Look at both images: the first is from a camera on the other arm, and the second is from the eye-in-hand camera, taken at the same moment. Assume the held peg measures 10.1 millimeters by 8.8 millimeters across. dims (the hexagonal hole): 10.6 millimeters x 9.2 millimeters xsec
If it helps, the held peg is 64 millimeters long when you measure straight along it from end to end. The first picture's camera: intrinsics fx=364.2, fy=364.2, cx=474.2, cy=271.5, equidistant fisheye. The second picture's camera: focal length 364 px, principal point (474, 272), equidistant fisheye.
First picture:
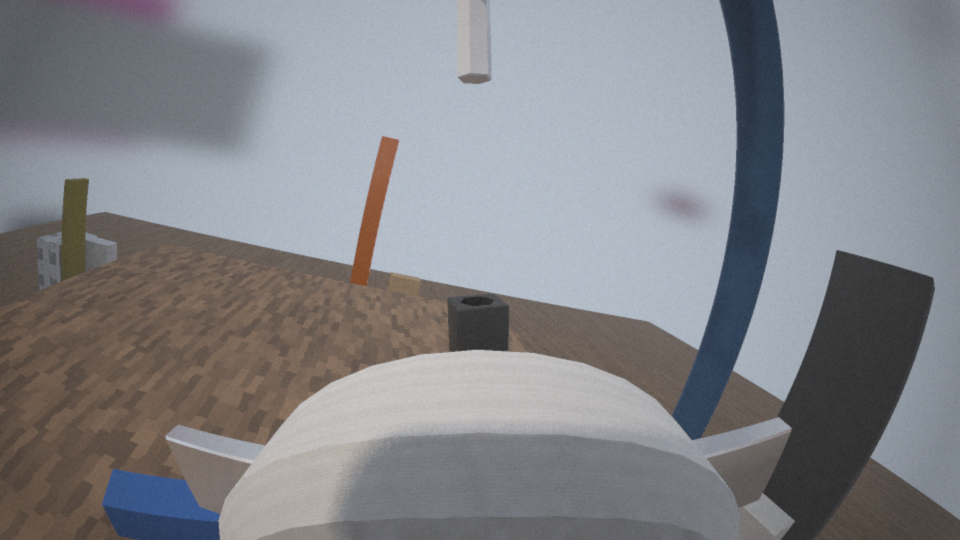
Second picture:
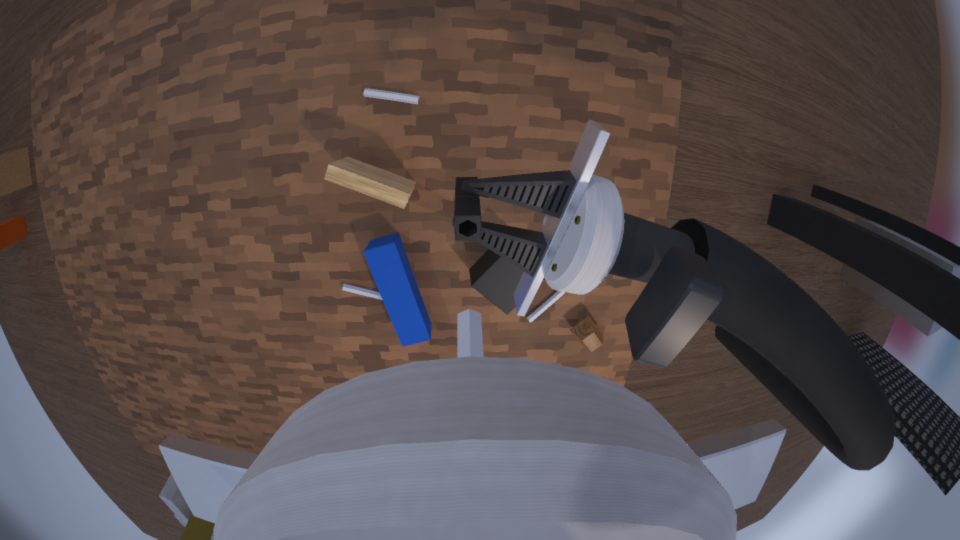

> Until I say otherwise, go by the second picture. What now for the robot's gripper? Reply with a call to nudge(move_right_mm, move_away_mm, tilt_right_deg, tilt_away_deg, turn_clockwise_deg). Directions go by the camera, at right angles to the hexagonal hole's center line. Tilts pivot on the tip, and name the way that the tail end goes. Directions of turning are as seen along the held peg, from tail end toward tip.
nudge(0.3, 0.2, 0, 0, 0)
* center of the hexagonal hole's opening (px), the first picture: (477, 301)
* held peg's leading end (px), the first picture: (474, 79)
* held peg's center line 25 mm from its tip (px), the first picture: (473, 5)
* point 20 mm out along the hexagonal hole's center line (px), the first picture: (476, 232)
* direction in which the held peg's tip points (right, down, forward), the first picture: [0.01, 0.98, 0.21]
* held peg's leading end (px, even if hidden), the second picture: (469, 317)
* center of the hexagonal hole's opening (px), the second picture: (467, 228)
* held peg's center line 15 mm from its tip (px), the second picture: (470, 347)
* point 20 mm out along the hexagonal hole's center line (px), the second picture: (468, 250)
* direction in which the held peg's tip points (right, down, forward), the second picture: [-0.03, -0.62, 0.78]
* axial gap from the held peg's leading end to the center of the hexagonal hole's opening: 64.0 mm
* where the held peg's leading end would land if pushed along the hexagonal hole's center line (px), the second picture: (467, 228)
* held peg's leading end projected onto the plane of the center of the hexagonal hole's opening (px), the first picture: (477, 300)
